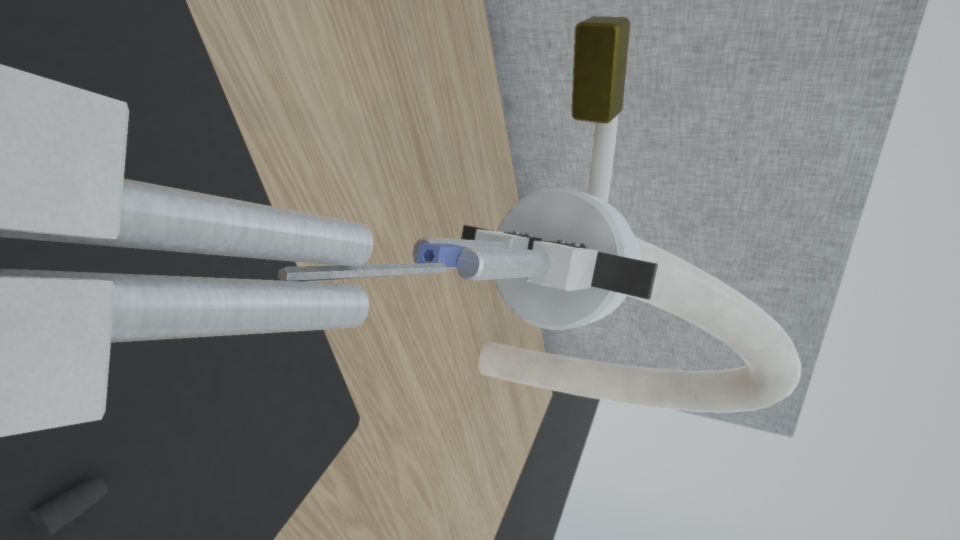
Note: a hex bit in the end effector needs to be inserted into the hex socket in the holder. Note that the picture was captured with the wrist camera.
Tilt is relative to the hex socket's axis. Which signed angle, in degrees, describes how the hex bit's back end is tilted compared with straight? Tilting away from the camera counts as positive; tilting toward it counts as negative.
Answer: +3°

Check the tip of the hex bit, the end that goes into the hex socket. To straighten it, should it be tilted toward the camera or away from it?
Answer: Away from it

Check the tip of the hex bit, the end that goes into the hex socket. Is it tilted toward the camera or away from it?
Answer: Toward the camera

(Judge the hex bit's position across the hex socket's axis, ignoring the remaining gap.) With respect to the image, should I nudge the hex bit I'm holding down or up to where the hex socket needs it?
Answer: up

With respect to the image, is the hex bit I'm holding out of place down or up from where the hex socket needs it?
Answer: down

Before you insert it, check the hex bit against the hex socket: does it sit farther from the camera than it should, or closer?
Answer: Closer
